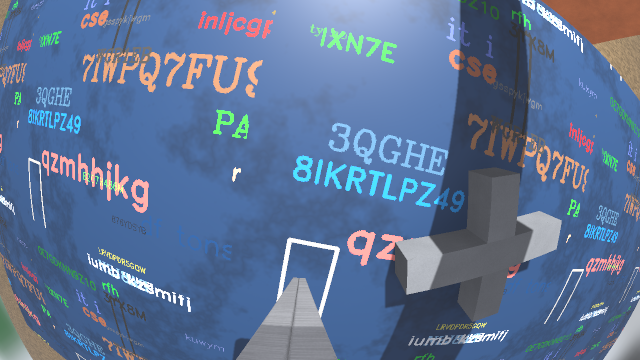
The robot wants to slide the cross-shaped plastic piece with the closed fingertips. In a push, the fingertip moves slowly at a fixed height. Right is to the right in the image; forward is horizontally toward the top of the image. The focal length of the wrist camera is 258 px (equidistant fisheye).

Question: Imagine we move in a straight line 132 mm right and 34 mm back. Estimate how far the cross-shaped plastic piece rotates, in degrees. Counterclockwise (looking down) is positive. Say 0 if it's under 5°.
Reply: 30

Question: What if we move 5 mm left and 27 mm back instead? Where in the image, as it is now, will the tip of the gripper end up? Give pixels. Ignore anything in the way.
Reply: (291, 325)

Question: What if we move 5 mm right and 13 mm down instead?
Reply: (311, 274)

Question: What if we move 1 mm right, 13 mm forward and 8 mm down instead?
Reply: (301, 257)
